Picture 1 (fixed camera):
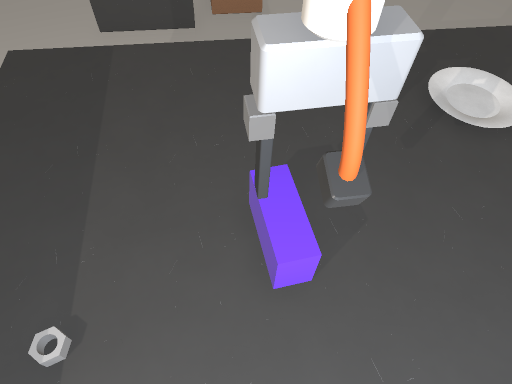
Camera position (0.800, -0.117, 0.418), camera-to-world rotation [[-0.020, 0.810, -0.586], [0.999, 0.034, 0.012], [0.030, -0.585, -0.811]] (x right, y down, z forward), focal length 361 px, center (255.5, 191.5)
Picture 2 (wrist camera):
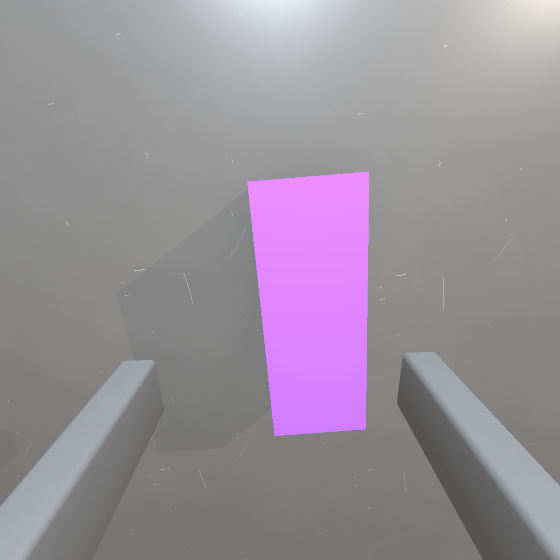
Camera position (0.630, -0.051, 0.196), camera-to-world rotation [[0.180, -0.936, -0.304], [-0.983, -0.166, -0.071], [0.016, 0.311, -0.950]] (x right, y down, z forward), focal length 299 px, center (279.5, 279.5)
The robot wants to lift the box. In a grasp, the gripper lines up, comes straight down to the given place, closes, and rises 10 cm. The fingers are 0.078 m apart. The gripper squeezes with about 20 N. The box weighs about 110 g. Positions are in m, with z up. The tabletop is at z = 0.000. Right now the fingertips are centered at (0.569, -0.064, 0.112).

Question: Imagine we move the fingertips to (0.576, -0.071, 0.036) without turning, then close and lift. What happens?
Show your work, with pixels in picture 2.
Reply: Open fingertips: (224, 289) and (361, 285)
Their height above the table: 0.036 m
Way in: clear.
The fingers overlap it by 0.034 m from their tips.
Width at the pads: 0.048 m
Once gripped, the pads press on it head-on.
Weight: about 110 g
Center of mass: (307, 295), 0.006 m horizontally from the middle of where it's gripped
The pads can hold that.
Answer: It's held firmly, and lifts cleanly.

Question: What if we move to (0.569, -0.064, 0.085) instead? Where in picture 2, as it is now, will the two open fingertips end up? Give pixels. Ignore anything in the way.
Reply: (185, 342) and (372, 337)

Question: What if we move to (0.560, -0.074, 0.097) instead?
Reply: (201, 380) and (401, 374)
